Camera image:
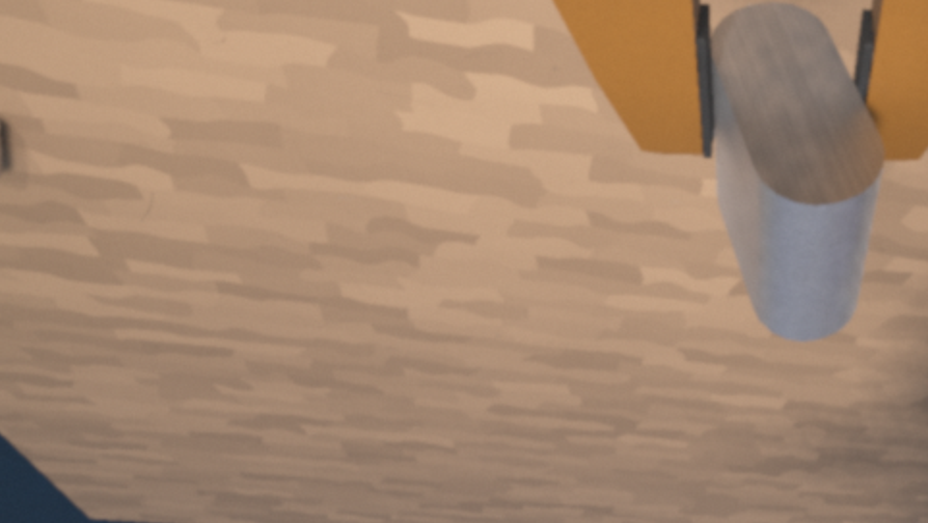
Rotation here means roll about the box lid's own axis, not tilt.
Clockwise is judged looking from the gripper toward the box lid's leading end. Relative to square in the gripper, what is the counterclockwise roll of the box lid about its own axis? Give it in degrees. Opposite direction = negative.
19
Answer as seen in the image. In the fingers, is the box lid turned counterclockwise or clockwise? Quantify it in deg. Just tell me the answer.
19° counterclockwise
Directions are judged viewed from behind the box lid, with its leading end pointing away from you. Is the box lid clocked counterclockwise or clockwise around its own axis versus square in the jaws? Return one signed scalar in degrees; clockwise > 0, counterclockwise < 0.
-19
